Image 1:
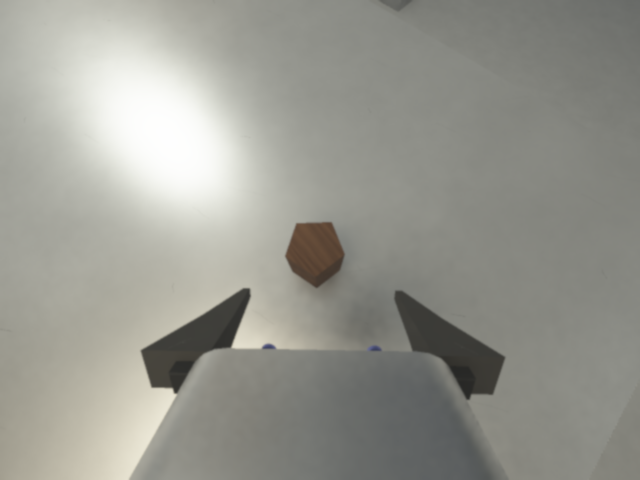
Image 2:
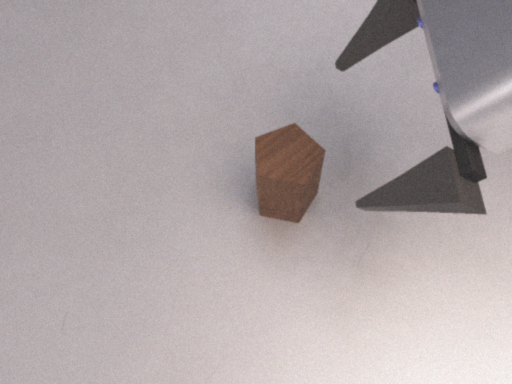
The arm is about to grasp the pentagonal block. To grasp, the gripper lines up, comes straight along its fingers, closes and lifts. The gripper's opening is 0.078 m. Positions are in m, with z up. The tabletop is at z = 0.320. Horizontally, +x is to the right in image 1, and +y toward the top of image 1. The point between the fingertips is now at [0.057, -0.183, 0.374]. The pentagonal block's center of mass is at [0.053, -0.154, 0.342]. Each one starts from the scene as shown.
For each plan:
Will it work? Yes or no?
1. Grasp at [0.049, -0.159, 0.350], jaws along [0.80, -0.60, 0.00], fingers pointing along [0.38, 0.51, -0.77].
Yes
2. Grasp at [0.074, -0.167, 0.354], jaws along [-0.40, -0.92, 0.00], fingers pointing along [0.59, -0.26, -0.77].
No
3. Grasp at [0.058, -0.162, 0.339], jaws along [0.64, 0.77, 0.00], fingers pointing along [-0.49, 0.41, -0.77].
Yes
